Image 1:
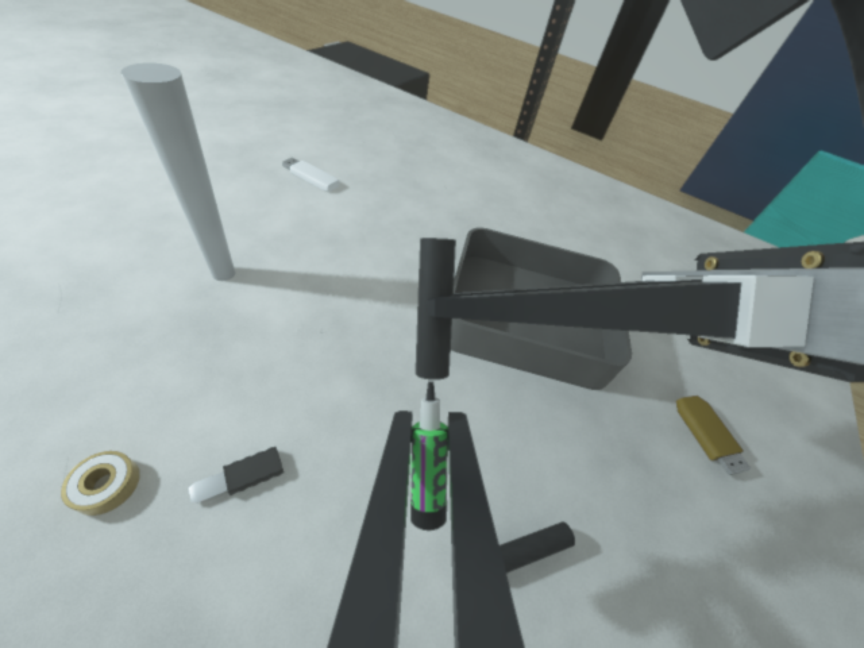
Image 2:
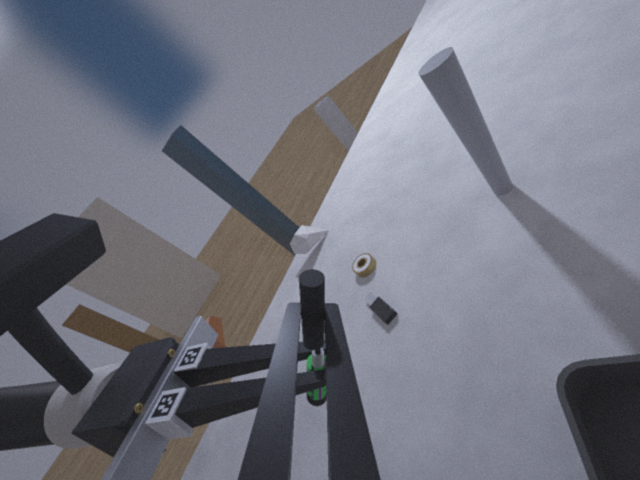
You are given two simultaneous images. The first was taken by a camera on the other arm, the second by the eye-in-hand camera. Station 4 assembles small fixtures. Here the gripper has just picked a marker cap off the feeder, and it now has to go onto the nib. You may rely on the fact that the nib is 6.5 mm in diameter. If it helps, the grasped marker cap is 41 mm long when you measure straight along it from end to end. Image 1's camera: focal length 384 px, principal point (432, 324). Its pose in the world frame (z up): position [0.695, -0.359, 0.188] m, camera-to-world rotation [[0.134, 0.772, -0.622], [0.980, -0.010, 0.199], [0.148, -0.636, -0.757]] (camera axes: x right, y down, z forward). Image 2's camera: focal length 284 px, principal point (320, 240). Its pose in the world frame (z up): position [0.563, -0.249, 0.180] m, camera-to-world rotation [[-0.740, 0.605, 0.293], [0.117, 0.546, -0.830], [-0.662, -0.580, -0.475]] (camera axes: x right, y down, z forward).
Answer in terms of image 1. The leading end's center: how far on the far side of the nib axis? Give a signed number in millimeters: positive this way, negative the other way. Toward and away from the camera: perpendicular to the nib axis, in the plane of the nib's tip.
-2.1
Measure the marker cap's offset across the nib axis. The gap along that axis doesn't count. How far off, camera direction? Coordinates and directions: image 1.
2.1 mm too close to the camera.
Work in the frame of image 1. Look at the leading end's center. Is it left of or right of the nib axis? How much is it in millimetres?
Right, 0.4 mm
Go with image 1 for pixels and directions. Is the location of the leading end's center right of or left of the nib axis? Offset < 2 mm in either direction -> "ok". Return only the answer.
ok
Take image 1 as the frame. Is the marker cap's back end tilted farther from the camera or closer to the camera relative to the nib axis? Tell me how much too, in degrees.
Closer, 1°
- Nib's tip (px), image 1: (430, 382)
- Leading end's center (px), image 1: (432, 375)
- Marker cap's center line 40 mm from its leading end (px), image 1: (438, 241)
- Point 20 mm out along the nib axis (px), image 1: (432, 318)
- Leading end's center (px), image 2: (313, 341)
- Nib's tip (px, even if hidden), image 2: (318, 344)
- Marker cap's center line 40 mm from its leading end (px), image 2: (311, 278)
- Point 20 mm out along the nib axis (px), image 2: (318, 316)
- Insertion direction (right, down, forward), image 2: [-0.02, 0.84, 0.55]
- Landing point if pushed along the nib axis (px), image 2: (313, 344)
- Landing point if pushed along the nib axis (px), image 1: (432, 383)
